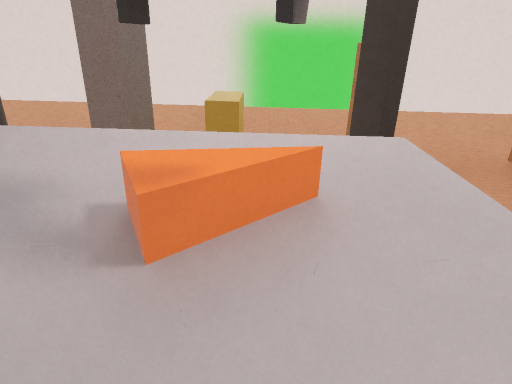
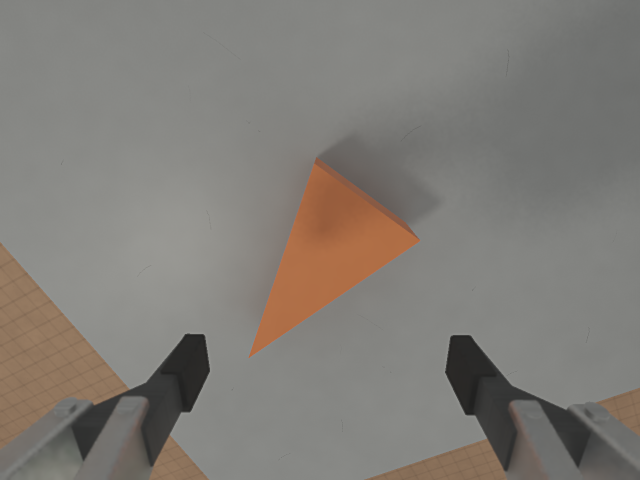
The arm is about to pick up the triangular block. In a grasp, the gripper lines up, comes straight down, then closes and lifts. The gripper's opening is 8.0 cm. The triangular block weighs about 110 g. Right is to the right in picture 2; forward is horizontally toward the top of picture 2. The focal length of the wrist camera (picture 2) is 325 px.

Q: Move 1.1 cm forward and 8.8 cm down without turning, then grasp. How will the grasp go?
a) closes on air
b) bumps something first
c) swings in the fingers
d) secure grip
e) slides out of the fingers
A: b

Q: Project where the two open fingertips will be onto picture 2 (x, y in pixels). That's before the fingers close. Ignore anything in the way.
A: (258, 237) and (395, 237)
